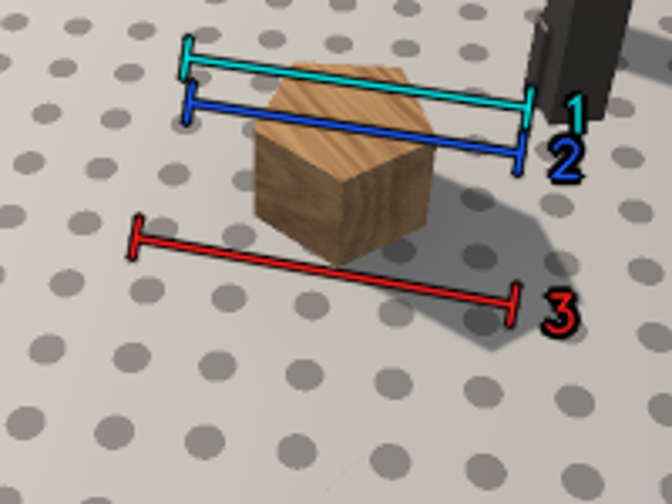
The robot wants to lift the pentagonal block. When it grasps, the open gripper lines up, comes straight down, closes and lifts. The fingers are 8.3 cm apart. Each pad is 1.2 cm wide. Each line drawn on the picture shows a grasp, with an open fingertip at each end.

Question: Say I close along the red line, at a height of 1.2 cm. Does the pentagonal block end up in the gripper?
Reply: No
